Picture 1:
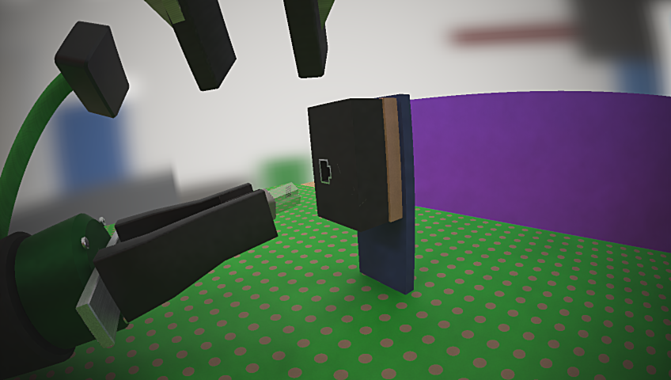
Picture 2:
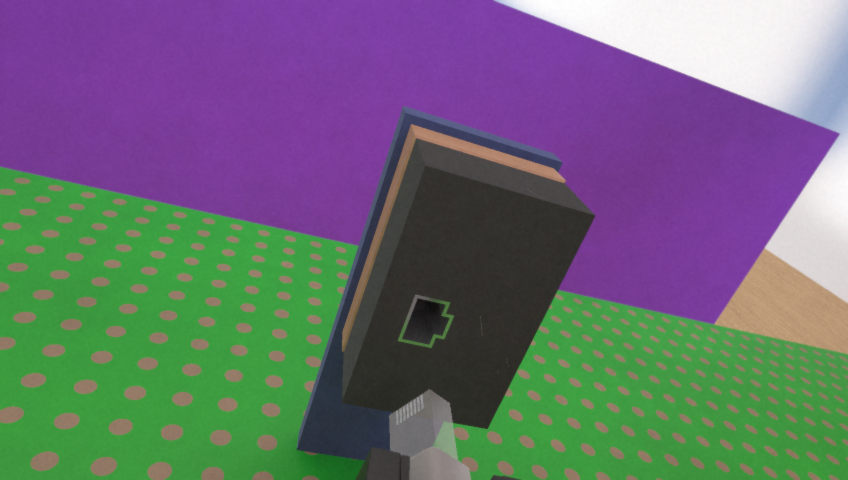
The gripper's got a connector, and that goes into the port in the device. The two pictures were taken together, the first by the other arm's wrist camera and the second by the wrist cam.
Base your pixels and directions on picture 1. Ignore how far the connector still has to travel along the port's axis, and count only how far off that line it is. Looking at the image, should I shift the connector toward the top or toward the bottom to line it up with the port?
Shift it toward the top of the image.

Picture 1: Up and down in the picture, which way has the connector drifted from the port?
Down

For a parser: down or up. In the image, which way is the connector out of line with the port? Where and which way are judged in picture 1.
down

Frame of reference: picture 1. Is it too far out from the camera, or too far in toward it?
Too far out from the camera, 2 mm.

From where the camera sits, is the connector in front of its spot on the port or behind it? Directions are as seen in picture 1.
behind

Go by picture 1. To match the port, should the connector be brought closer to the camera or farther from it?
Closer

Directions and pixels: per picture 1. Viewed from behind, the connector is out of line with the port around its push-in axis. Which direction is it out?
Clockwise

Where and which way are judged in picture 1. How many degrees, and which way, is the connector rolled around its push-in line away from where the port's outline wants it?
29.2° clockwise.

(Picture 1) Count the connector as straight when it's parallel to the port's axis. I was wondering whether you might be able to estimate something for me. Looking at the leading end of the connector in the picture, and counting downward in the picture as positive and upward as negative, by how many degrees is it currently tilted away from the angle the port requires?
-8.0°

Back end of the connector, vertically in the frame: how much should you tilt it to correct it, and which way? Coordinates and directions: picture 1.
8.0°, up

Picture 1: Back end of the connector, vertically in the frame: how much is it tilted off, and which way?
8.0°, down
